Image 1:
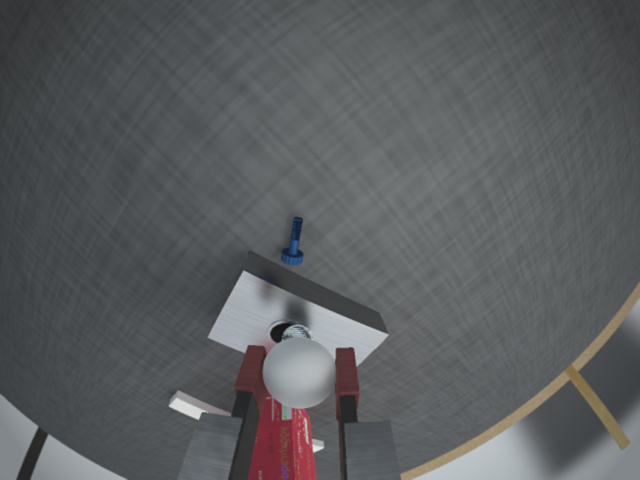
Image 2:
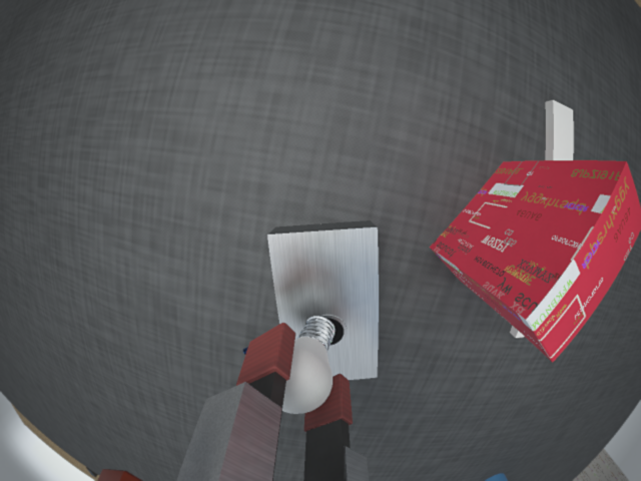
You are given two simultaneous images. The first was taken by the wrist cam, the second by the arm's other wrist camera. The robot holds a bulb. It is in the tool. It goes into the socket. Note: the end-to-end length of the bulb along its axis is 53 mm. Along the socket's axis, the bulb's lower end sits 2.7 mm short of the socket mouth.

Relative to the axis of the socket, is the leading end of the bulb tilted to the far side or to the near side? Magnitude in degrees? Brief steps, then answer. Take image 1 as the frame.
If it were straight, the bulb would be seen about 46° from end-on
It's seen about 26° from end-on
Its tail end leans 46 - 26 = 20° to the near side, so its leading end points to the far side
Answer: 20 degrees to the far side
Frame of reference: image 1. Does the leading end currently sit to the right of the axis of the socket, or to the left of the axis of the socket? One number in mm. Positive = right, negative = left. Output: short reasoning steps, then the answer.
Leading end at (297, 337), socket at (286, 334)
Gap along the axis ≈ 2.7 mm
Pushed straight in, it lands at (297, 334)
Its miss has a component of 11.1 px right
Scale that way ≈ 1.76 px/mm
Offset = 11.1 / 1.76 = 6.3 mm
Answer: 6.3
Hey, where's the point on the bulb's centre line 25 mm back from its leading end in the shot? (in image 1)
(298, 359)
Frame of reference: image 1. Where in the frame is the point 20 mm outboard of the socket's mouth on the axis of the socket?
(286, 361)
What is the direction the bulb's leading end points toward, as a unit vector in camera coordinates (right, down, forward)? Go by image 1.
[-0.12, -0.08, 0.99]
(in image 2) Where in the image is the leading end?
(320, 327)
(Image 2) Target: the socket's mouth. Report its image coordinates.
(327, 332)
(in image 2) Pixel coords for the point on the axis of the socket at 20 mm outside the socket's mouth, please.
(327, 353)
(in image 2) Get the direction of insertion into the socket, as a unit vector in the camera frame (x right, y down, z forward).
[0.01, -0.22, 0.98]
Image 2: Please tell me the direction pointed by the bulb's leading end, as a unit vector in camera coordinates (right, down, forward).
[0.28, -0.39, 0.87]
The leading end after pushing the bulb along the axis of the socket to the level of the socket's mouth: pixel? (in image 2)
(320, 324)
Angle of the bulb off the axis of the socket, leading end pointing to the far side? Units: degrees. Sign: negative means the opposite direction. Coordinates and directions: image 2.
-12
